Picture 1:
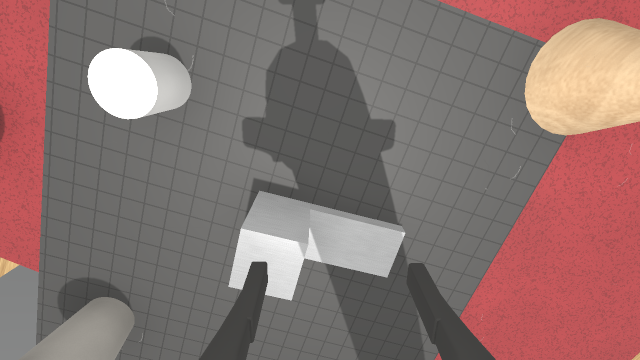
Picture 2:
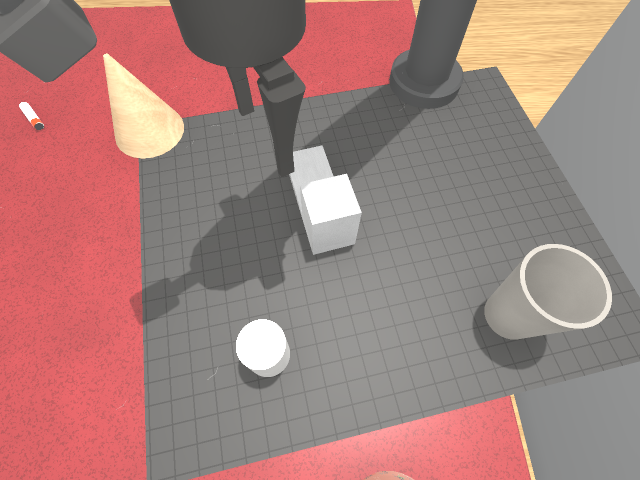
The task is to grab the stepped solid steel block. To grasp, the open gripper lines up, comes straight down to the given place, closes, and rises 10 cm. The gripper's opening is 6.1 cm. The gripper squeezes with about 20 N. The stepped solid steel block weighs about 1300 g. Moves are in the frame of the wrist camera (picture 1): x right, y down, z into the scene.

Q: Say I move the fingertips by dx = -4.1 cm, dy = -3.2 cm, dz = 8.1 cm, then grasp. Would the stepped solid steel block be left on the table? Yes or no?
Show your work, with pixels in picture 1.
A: Open fingertips: (227, 192) and (315, 193)
Their height above the table: 3.3 cm
Way in: clear.
Between the pads: nothing. They close 0.7 cm to the side of it.
Answer: Yes

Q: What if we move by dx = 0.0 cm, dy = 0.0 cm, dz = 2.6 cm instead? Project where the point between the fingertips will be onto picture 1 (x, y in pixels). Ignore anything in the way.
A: (334, 258)

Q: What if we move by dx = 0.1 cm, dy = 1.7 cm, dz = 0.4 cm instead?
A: (340, 307)

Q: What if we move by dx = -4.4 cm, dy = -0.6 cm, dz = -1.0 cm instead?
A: (230, 264)

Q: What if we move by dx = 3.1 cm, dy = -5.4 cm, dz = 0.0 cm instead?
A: (408, 149)
